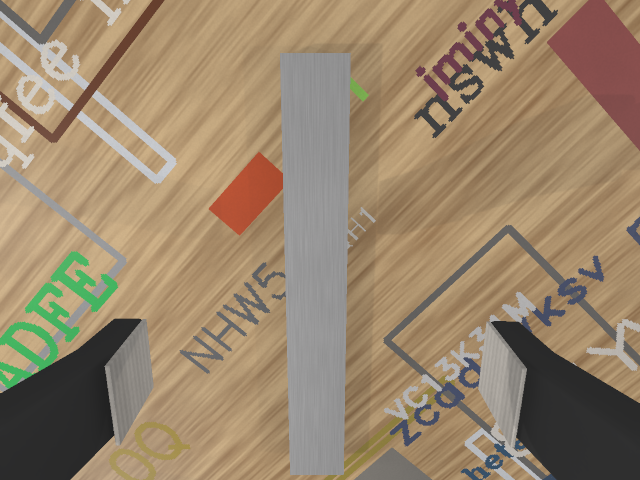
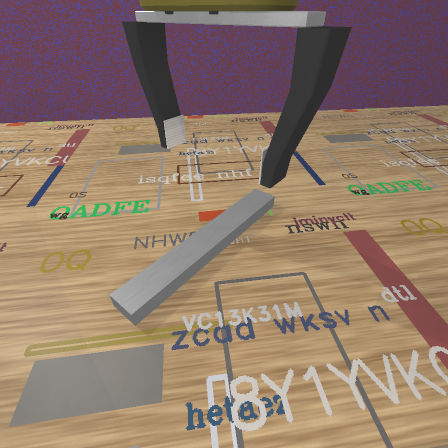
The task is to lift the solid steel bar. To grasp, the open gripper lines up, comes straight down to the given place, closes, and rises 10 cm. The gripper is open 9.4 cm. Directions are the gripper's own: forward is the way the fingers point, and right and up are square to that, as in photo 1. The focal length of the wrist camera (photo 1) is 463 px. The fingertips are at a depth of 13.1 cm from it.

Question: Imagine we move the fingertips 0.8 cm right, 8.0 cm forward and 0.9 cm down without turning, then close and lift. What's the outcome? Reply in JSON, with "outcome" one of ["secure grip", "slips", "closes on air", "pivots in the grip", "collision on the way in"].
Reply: {"outcome": "secure grip"}
